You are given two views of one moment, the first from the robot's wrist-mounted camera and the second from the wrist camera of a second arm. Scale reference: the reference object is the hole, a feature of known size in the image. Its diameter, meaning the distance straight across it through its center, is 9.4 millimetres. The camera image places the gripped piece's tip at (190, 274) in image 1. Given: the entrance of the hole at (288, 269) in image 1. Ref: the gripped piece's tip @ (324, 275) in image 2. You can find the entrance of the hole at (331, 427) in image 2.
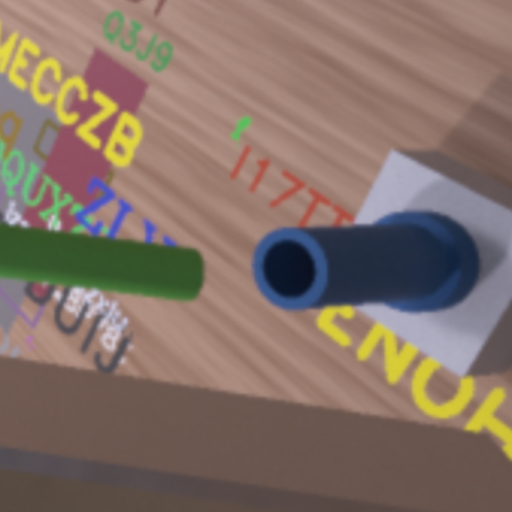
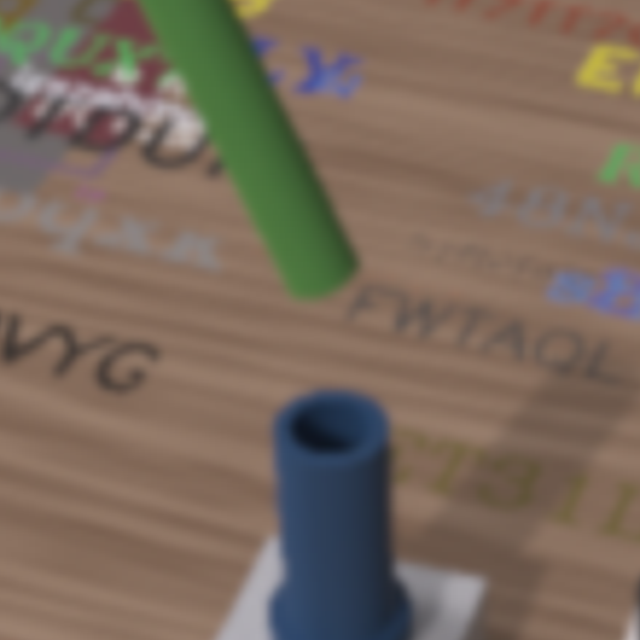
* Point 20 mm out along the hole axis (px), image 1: (196, 274)
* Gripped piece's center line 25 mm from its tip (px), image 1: (30, 253)
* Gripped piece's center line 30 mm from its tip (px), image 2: (205, 38)
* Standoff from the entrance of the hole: 21 mm
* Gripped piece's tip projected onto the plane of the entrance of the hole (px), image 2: (331, 427)
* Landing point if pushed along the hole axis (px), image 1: (288, 269)

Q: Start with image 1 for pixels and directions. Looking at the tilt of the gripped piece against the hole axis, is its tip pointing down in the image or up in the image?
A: Down

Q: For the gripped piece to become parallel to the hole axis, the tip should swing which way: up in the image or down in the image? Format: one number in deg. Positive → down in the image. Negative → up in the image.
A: -11

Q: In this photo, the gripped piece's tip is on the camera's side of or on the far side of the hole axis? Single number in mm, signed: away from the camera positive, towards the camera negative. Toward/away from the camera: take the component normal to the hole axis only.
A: 0

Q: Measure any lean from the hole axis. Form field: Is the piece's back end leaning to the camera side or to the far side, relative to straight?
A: The back end leans 19° to the far side.

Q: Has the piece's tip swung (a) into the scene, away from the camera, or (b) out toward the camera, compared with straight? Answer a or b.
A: b

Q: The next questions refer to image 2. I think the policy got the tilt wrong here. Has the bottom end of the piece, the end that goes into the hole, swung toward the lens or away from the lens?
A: toward

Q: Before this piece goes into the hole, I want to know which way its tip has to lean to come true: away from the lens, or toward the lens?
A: Away from the lens
